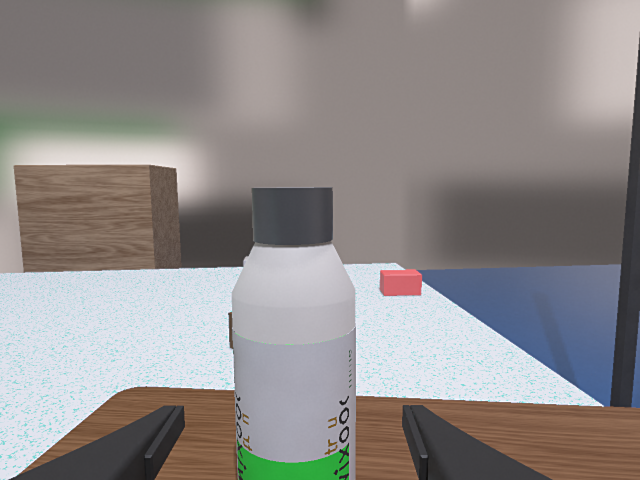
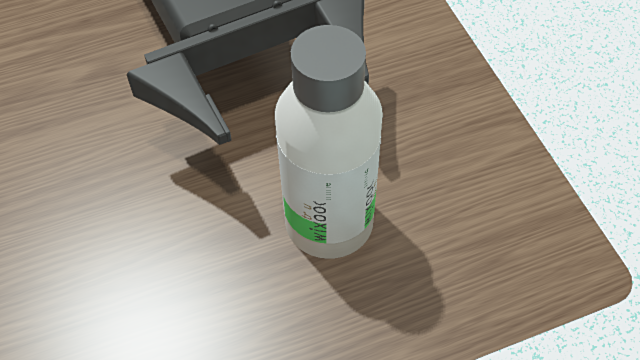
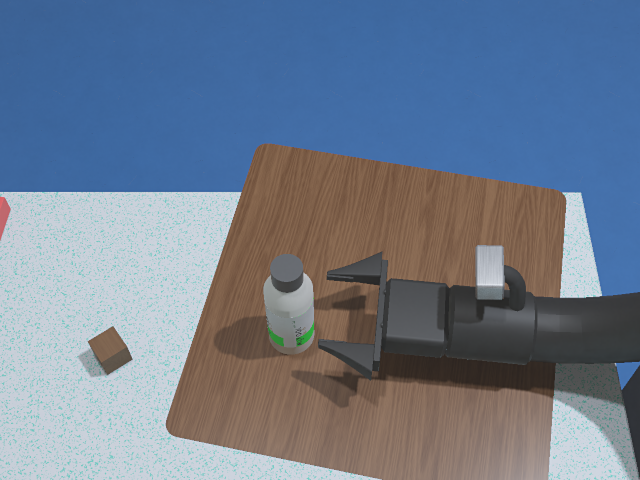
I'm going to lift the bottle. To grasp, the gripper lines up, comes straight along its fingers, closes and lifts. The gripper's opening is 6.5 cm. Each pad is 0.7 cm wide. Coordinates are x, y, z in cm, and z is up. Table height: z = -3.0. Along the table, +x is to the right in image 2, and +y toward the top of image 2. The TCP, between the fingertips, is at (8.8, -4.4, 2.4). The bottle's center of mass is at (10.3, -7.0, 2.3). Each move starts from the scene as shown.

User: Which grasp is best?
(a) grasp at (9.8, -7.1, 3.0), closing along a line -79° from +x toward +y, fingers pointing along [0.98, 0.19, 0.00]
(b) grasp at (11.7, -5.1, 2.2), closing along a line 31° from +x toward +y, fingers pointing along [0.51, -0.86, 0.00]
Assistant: (a)
